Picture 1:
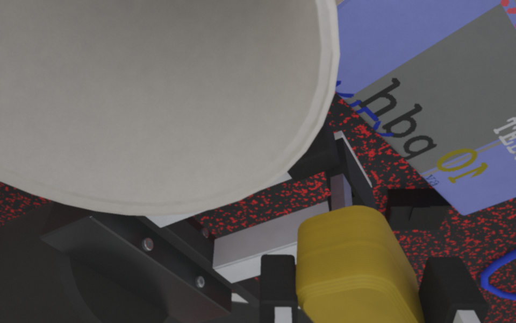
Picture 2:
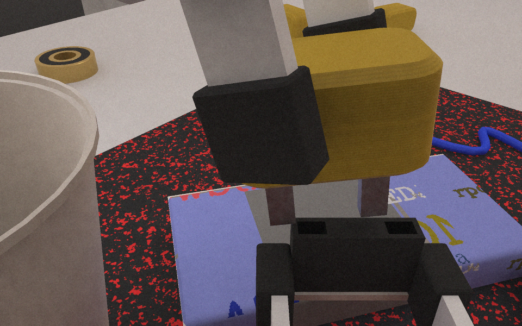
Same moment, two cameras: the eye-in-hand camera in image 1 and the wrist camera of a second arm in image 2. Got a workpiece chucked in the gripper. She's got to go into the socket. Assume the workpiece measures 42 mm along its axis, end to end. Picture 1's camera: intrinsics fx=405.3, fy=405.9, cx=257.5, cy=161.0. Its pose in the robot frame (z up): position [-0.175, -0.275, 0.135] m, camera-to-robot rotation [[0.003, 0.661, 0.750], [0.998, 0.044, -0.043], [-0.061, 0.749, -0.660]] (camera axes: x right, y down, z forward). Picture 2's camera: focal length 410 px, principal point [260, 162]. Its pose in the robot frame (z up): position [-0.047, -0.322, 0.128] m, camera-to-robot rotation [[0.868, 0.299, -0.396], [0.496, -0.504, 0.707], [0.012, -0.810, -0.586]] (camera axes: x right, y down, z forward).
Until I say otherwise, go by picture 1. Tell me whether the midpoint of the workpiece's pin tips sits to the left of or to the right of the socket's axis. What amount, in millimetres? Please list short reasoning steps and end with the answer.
Leading end at [353, 203], socket at [356, 211]
Gap along the axis ≈ 2.3 mm
Pushed straight in, it lands at [353, 197]
Its miss has a component of 1.0 px to the left
Scale that way ≈ 3.1 px/mm
Offset = 1.0 / 3.1 = 0.3 mm
Answer: Left, 0.3 mm
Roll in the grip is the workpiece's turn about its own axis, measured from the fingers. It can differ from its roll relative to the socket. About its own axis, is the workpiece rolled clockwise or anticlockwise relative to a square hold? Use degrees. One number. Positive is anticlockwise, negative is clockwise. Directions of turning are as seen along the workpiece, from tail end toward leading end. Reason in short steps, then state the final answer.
Across its leading end, its midline runs from [348, 205] to [359, 201]
Square in the fingers, that would run from [347, 203] to [360, 204]
So it's rolled about 29° anticlockwise
Answer: 29
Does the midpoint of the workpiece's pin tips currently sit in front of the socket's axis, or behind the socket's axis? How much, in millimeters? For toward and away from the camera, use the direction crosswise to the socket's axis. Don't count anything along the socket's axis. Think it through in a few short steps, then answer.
Picture 1: leading end at [353, 203], socket at [356, 211]
Picture 2: leading end at [327, 216], socket at [356, 227]
Let g be the gap along the axis, d the offset away from picture 1's camera, and s the offset to the right in picture 1
s ≈ -0.3 mm
In picture 1 it looks -2.4 mm out along the axis: 0.81 g + 0.58 d = -2.4
In picture 2 it looks -7.4 mm across the axis (right is positive): 1.0 d - 0.05 s = -7.4
Solving: g = 2.3 mm, d = -7.4 mm
Answer: In front, 7.4 mm
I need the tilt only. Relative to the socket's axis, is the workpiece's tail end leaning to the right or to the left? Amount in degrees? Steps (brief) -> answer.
Leading end at [353, 203]
30 mm back along its center line: [361, 287]
If it were straight, that would be at [369, 292]
The difference has a component of 6.5 px to the left
At about 3.83 px/mm, that's 6.5 / 3.83 = 1.7 mm
Its tail end leans asin(1.7 / 30) = 3° that way, so its leading end points to the right
Answer: Left, 3°
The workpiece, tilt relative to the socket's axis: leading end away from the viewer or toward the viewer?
Away
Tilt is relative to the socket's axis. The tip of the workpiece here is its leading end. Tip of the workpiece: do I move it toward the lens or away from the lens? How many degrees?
Toward the lens, 6°
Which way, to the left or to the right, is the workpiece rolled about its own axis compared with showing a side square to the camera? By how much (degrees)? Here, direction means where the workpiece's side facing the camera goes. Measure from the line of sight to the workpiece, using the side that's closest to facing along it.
Left, 18°
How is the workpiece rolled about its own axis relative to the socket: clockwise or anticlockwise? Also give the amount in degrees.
Anticlockwise, 1°
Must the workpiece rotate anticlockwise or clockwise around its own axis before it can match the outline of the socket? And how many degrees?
Clockwise, 1°
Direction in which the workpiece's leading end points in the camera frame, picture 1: [0.11, -0.66, 0.74]
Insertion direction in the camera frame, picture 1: [0.02, -0.73, 0.69]
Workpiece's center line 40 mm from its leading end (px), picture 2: [322, 62]
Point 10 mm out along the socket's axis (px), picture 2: [361, 195]
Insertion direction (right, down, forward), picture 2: [0.00, 0.84, 0.54]
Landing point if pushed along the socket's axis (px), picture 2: [326, 223]
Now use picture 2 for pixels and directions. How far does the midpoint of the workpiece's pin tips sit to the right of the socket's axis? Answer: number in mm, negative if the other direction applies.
-7.4
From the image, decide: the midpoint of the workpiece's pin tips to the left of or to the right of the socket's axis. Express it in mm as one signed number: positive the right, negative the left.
-7.4
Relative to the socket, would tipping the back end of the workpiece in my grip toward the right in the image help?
Yes
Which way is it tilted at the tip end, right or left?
right
